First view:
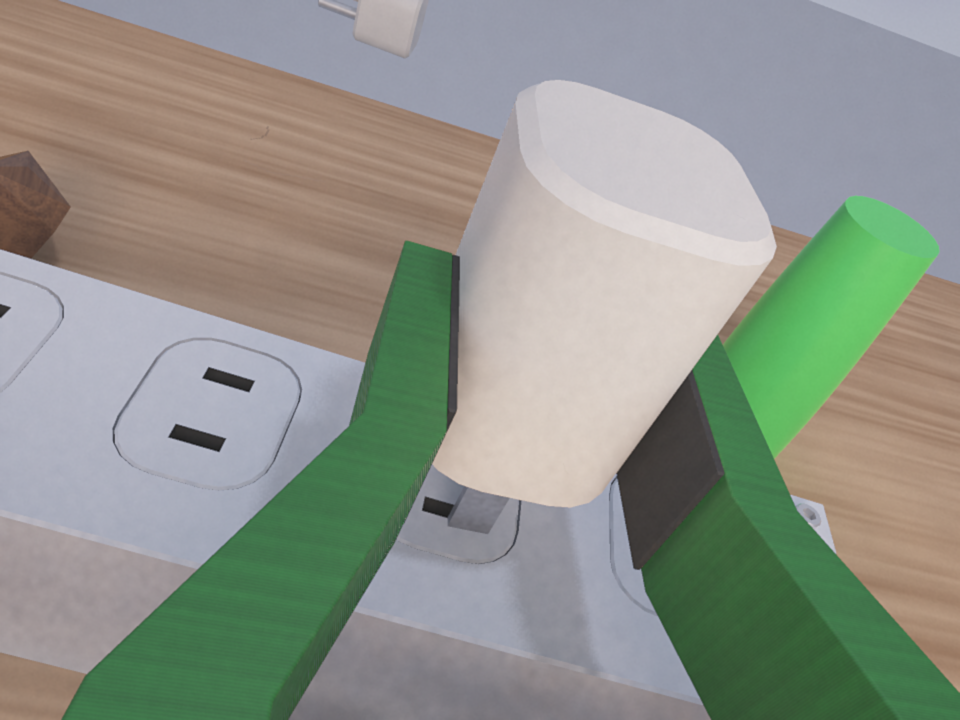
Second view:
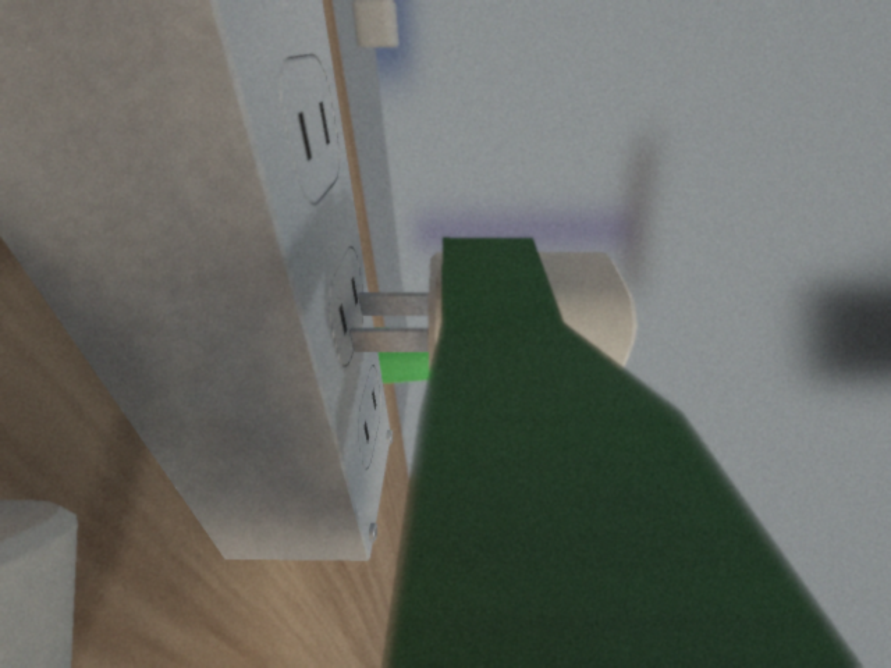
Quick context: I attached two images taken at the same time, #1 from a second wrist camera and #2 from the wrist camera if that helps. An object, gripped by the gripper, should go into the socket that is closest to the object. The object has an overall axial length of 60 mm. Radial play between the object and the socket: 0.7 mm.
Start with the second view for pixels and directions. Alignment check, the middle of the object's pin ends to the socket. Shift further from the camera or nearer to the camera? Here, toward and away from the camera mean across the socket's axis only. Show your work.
The second view: tip at (356, 321), socket at (349, 304)
The first view: tip at (467, 493), socket at (453, 478)
Let g be the gap along the axis, d the offset away from the second view's camera, and s the offset downward in the second view
s ≈ 3.9 mm
In the second view it looks 1.5 mm out along the axis: 0.96 g + 0.26 d - 0.01 s = 1.5
In the first view it looks -1.1 mm out along the axis: 0.64 g + 0.71 d - 0.29 s = -1.1
Solving: g = 2.1 mm, d = -1.9 mm
Answer: Further

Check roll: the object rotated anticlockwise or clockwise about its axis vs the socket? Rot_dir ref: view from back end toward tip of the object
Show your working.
Across its tip, its midline runs from (354, 311) to (357, 330)
Matched to the socket, that would run from (354, 310) to (357, 332)
So it's rolled about 7° anticlockwise
Answer: Anticlockwise

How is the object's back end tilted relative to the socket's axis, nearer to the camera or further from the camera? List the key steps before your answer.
Tip at (356, 321)
50 mm back along its center line: (566, 321)
If it were straight, that would be at (569, 319)
The difference has a component of 2.2 px further from the camera
At about 1.1 px/mm, that's 2.2 / 1.1 = 2.0 mm
Its back end leans asin(2.0 / 50) = 2° that way, so its tip points nearer to the camera
Answer: Further

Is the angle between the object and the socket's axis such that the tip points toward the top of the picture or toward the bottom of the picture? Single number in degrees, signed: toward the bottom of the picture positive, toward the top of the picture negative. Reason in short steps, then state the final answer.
Tip at (356, 321)
50 mm back along its center line: (566, 321)
If it were straight, that would be at (569, 319)
The difference has a component of 1.6 px toward the bottom of the picture
At about 4.25 px/mm, that's 1.6 / 4.25 = 0.4 mm
Its back end leans asin(0.4 / 50) = 0° that way
Answer: 0
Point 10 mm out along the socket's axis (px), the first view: (471, 439)
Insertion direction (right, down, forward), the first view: [-0.30, 0.69, 0.66]
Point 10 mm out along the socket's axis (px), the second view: (390, 304)
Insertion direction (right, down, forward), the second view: [-1.00, 0.01, 0.03]
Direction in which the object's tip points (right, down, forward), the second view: [-1.00, 0.00, -0.01]
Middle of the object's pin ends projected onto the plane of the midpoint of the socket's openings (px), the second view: (347, 321)
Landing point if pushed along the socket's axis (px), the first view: (463, 500)

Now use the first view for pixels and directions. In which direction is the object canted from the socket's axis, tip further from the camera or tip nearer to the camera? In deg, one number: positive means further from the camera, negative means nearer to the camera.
-2

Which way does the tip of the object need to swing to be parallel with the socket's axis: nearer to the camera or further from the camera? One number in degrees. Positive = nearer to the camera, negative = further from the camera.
-2
